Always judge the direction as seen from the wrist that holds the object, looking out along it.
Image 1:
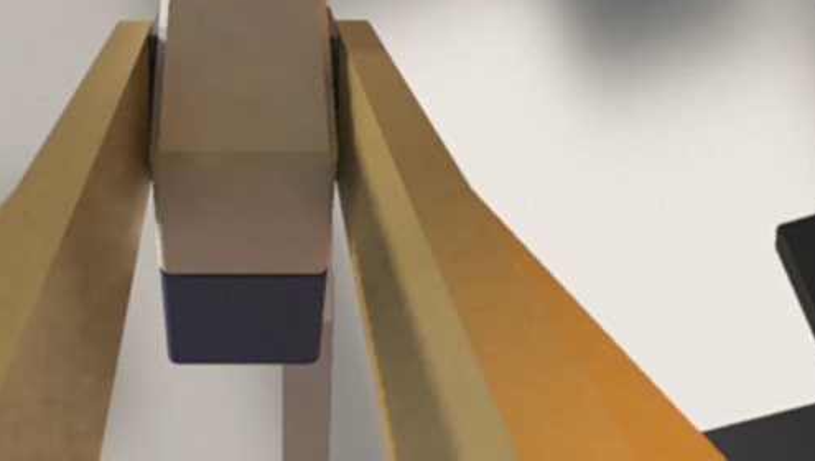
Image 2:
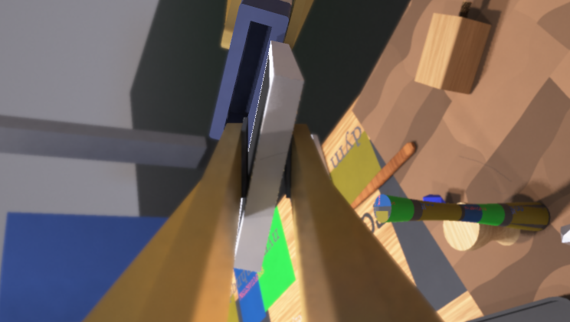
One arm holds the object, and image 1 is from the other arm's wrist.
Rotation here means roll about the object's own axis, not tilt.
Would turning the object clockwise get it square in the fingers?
no
